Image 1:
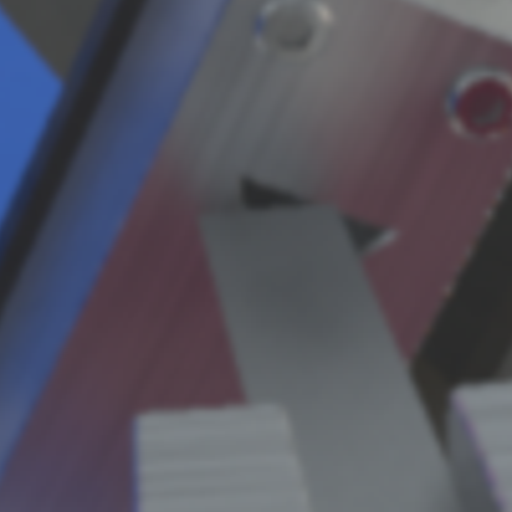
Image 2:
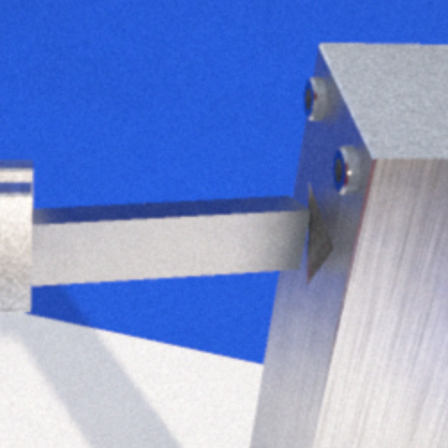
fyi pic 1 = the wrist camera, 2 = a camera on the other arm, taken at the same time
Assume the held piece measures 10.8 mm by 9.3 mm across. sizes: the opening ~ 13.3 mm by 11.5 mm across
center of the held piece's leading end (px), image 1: (266, 244)
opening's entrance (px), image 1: (295, 247)
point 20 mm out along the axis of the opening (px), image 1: (335, 370)
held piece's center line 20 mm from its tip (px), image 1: (311, 379)
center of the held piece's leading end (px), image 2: (299, 224)
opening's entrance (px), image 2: (316, 238)
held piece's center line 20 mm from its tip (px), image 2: (154, 233)
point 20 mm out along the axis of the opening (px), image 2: (168, 239)
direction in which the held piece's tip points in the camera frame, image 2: [0.99, -0.04, 0.13]
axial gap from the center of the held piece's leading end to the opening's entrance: 1.7 mm
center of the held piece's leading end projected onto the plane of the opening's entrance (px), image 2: (311, 224)
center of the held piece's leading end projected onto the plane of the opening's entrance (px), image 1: (263, 235)

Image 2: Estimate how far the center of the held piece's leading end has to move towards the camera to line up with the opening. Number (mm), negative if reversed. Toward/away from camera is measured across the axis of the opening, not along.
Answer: +2.2

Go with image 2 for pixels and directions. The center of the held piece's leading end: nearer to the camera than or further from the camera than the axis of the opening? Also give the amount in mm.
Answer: further, 2.2 mm

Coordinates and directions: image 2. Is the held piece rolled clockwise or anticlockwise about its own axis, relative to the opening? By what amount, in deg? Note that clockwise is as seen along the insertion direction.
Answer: anticlockwise, 26 degrees

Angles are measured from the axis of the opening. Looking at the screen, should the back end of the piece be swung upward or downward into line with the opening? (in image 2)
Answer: upward

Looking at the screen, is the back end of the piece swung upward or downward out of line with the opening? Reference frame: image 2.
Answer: downward
